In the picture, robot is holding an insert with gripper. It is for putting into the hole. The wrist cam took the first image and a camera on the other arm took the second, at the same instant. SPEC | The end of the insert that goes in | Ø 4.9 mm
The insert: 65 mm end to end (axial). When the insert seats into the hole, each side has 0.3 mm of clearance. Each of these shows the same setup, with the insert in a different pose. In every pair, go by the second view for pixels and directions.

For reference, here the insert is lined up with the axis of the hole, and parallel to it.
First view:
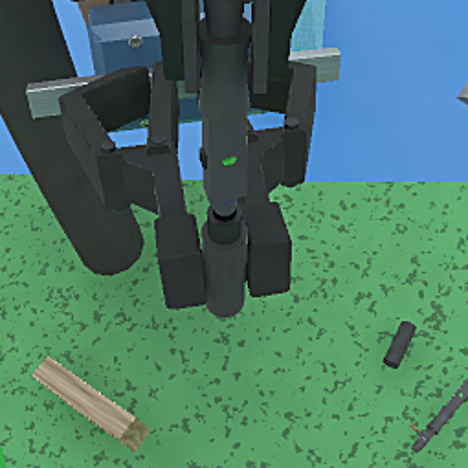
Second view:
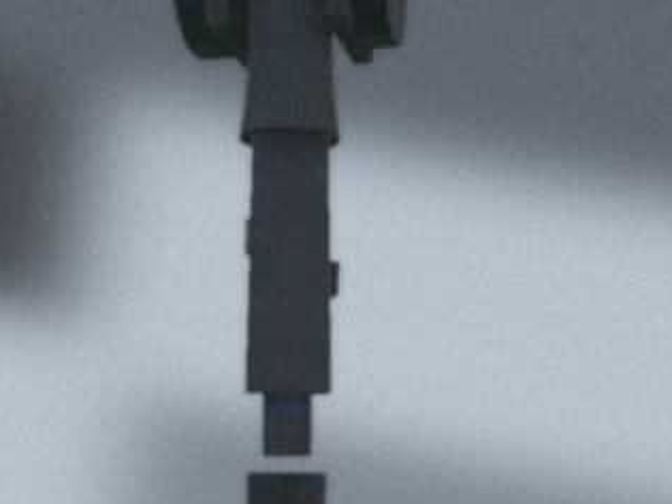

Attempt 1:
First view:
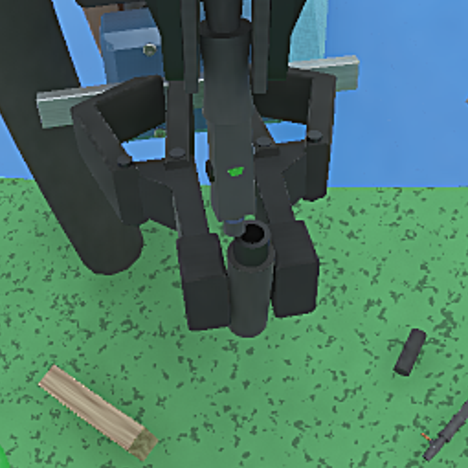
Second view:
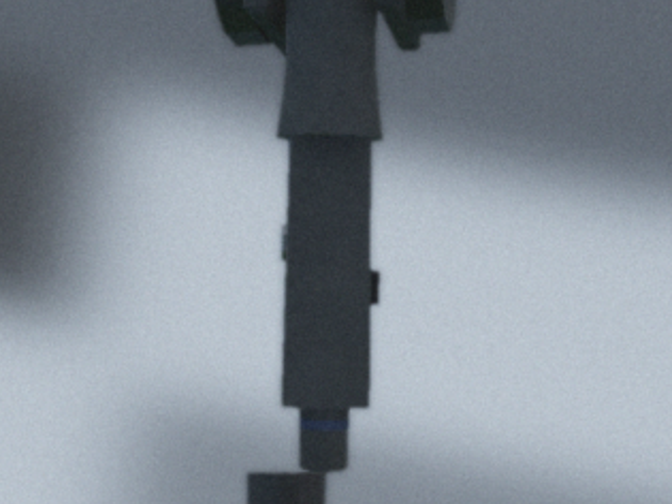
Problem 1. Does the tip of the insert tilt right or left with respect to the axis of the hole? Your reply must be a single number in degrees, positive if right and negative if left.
-0.3
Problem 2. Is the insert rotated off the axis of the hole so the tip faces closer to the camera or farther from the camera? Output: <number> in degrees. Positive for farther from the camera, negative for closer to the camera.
9.6
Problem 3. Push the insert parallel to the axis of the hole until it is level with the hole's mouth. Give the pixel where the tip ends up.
(323, 473)

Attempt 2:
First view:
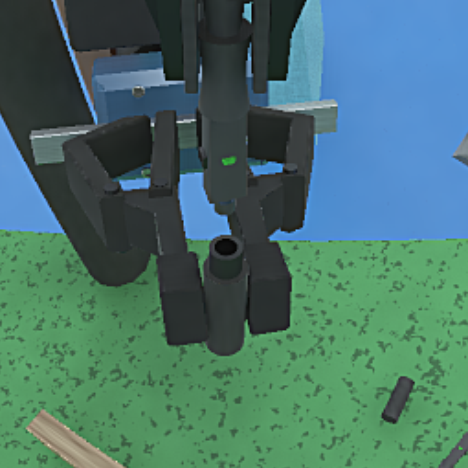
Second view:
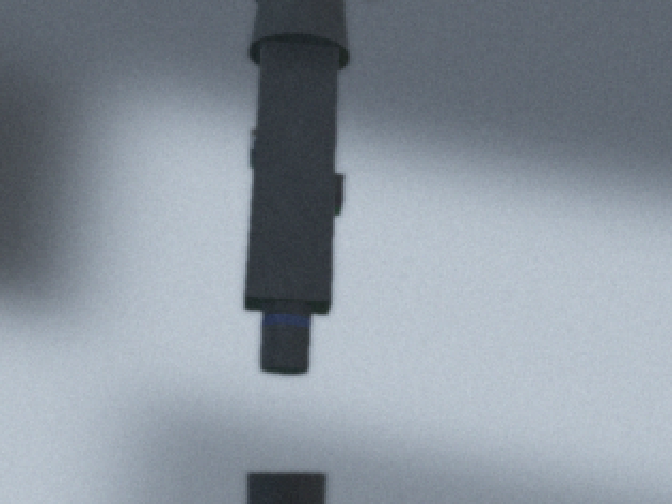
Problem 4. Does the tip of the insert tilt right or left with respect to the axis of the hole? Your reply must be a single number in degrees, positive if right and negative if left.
-2.2
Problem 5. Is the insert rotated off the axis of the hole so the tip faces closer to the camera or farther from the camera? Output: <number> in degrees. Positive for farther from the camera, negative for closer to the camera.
-6.1
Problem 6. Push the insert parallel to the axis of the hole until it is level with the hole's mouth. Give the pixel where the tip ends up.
(283, 473)

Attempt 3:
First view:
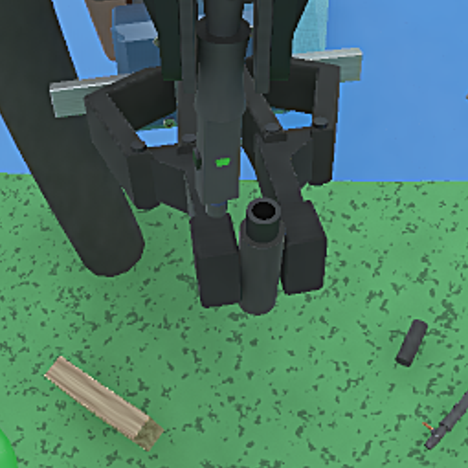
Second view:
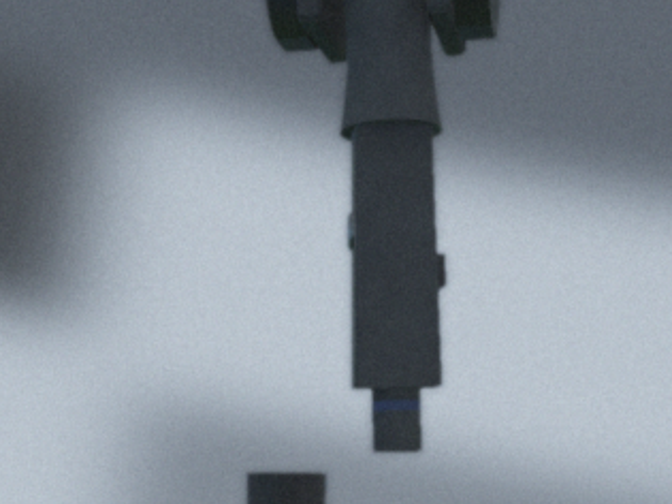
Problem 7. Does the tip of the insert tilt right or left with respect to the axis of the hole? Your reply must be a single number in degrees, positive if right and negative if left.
2.1
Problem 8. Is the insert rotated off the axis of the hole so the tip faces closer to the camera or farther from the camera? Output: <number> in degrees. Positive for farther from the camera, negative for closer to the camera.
0.4
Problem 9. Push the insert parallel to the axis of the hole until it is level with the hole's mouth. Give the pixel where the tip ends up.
(396, 474)
